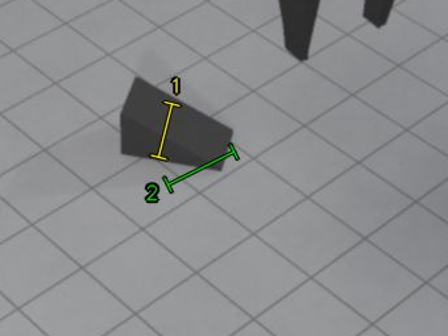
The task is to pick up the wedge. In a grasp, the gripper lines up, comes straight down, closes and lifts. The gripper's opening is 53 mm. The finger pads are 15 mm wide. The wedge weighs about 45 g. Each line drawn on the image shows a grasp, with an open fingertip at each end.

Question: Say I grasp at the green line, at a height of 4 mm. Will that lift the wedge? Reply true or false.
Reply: false
